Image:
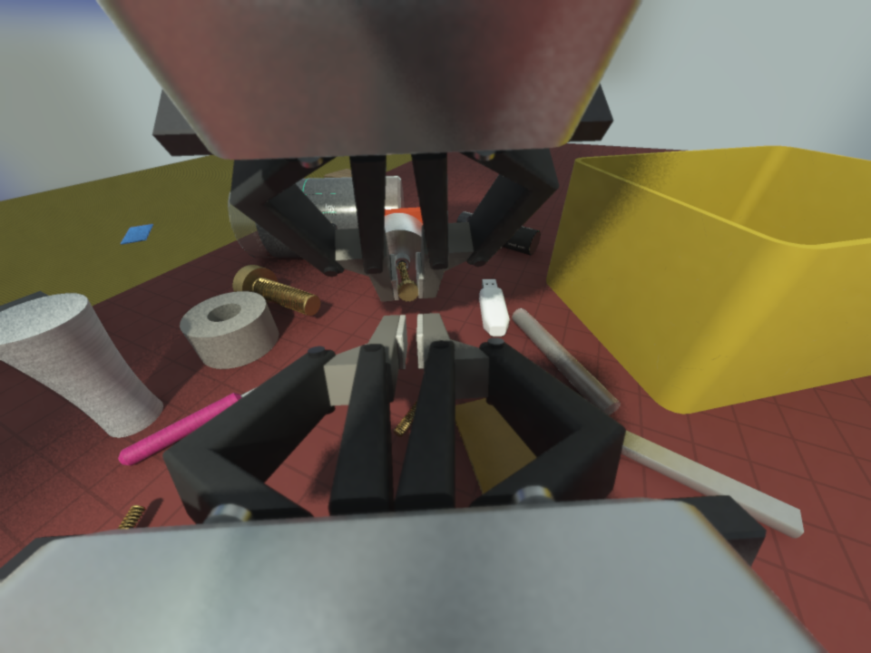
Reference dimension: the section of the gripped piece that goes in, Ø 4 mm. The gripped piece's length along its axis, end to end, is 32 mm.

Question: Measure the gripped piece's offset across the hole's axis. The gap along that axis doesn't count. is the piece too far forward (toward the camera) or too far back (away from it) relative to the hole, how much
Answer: too far forward, 3.8 mm

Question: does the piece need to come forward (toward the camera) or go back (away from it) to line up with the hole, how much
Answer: back, 3.8 mm

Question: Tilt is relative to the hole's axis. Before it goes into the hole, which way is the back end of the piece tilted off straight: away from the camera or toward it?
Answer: The back end is tilted 6° toward the camera.

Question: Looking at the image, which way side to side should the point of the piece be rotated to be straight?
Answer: Right

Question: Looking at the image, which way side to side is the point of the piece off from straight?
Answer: Left
